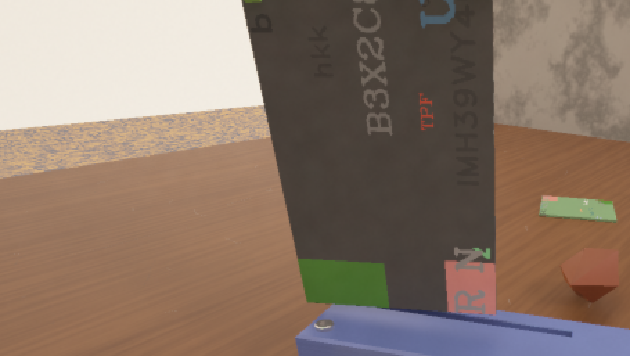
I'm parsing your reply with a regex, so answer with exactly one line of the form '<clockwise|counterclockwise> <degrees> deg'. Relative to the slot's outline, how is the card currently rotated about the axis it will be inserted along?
counterclockwise 4 deg

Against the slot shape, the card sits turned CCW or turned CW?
CCW

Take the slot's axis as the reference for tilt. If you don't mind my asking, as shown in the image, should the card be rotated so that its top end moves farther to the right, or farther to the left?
Its top end should move 2° farther to the right.

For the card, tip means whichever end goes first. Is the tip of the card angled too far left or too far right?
Too far right

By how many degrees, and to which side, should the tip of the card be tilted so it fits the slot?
2° to the left

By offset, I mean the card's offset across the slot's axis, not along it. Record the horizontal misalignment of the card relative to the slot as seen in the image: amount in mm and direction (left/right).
20.3 mm left

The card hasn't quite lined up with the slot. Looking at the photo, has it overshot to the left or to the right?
It has overshot to the left.

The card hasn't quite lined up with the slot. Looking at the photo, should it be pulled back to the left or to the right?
It should be pulled back to the right.

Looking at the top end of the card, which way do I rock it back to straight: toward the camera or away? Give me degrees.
Toward the camera, 2°
